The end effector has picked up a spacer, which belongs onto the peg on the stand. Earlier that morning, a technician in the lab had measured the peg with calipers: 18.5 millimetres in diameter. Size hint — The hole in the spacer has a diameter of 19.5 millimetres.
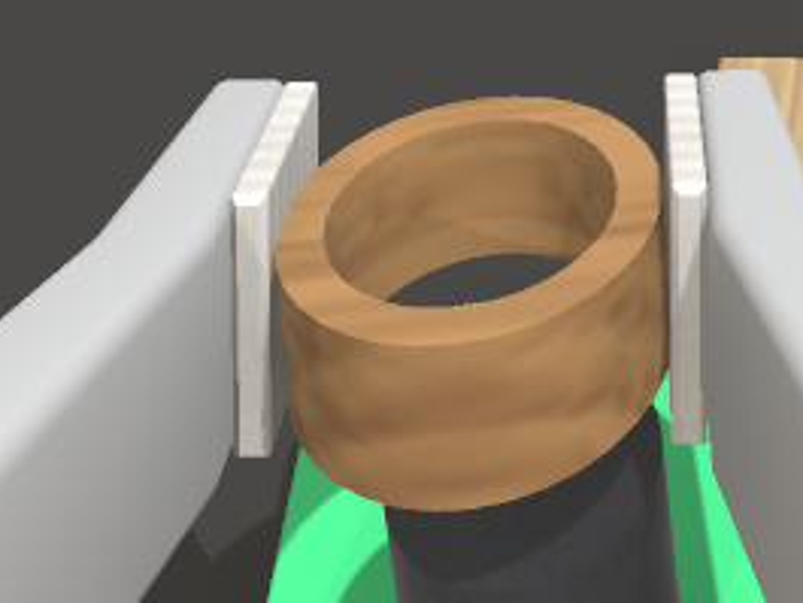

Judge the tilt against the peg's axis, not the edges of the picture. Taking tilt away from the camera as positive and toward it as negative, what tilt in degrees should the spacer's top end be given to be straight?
-3°

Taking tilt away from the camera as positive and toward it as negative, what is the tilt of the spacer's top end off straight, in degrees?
+3°

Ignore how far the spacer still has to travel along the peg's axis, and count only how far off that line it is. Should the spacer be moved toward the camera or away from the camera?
toward the camera

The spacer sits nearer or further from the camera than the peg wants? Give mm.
Further, 2.7 mm.

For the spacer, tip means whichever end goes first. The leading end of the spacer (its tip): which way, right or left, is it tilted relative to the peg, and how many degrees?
Left, 2°

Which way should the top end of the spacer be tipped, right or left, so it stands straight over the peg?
It should be tipped left.

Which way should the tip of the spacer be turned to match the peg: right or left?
Right

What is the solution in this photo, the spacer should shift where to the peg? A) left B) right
B
